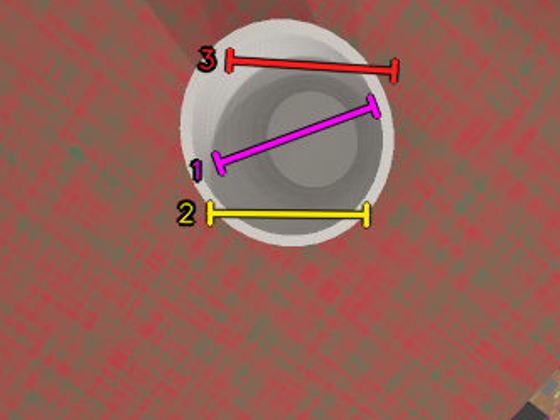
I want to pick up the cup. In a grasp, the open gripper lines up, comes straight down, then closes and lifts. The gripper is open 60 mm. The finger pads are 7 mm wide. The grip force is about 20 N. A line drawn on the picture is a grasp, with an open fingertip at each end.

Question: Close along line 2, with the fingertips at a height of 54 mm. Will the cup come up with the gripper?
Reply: No.
